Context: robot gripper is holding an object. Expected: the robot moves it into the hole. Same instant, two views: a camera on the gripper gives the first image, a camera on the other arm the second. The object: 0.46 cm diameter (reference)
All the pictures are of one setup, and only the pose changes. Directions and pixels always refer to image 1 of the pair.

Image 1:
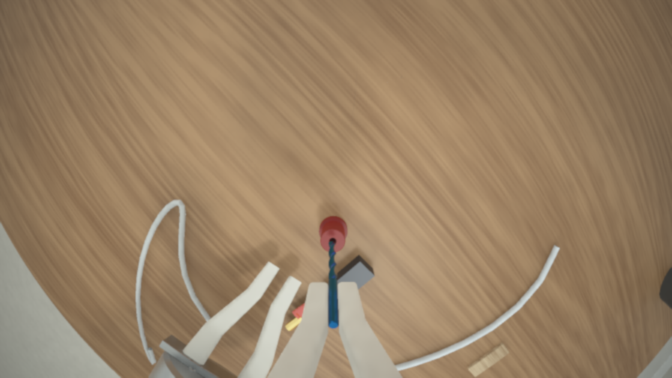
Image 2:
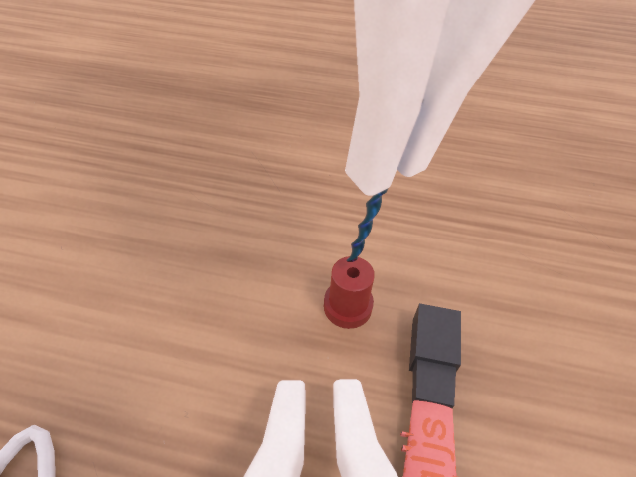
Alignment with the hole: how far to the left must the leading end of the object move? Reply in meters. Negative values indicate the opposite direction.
-0.0002

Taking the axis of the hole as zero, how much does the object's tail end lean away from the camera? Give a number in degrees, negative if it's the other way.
8
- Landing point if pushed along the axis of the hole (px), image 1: (332, 239)
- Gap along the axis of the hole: 0.0066 m

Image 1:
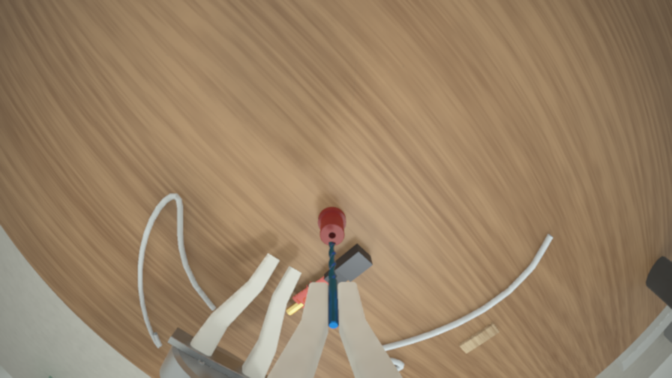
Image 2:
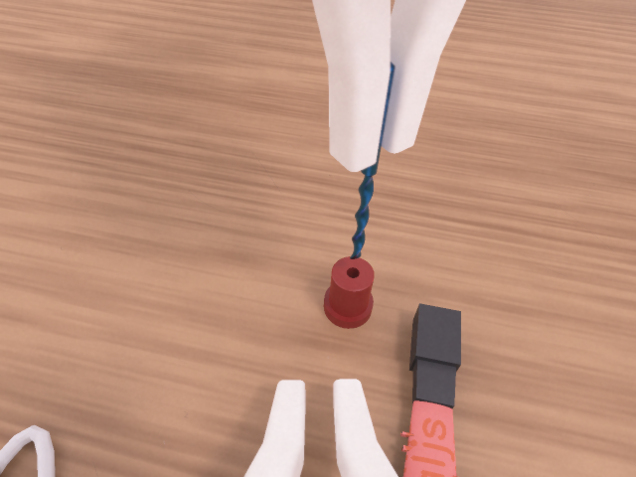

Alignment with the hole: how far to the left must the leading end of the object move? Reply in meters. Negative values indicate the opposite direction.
0.0000

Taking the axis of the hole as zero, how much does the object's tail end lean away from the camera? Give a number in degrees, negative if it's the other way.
0
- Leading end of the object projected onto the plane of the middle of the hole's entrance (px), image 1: (332, 235)
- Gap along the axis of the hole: 0.0099 m

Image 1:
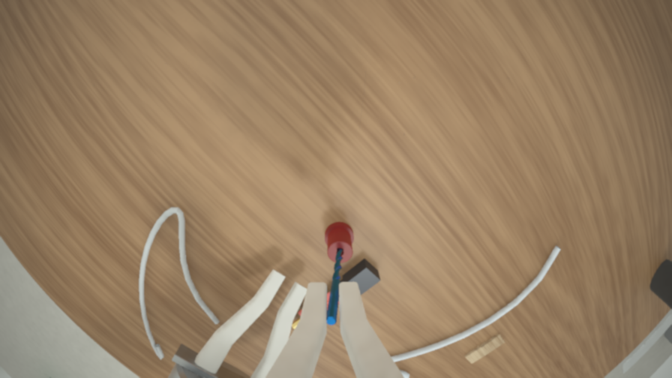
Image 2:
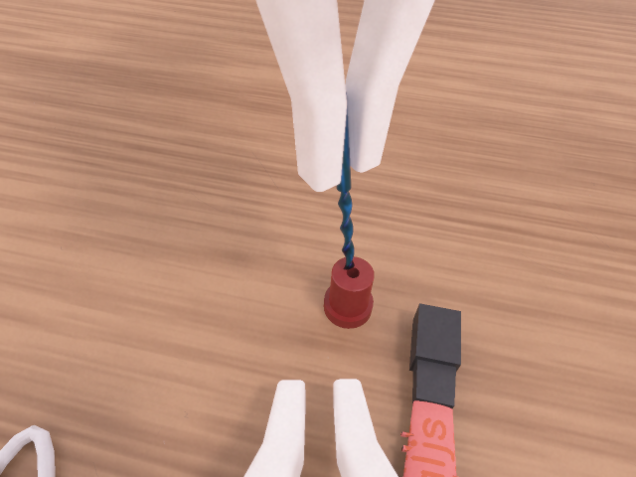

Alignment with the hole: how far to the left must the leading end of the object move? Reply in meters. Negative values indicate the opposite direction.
0.0003

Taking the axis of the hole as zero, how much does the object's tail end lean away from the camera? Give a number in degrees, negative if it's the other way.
-6
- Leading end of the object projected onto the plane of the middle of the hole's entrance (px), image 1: (340, 249)
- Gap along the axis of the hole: 0.0004 m

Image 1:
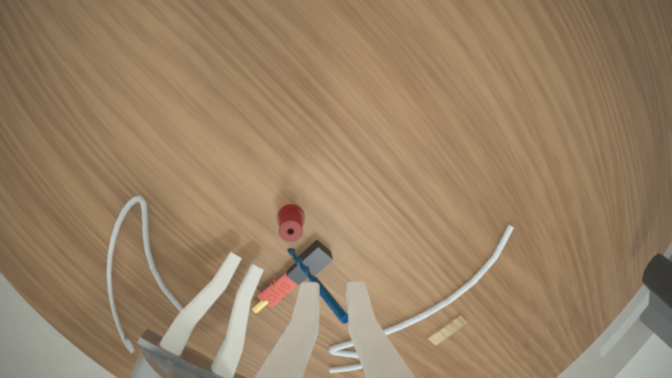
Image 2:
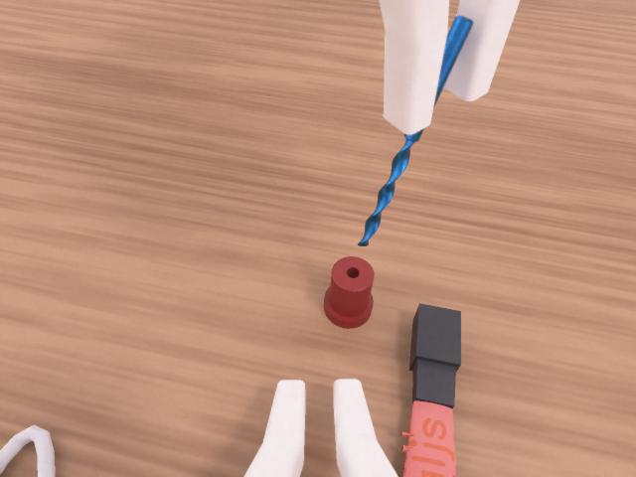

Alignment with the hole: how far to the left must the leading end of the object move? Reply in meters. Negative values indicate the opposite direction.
0.0002

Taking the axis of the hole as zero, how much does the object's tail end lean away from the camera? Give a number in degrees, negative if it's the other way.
-4
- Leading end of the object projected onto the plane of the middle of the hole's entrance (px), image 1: (290, 235)
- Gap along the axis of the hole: 0.0192 m
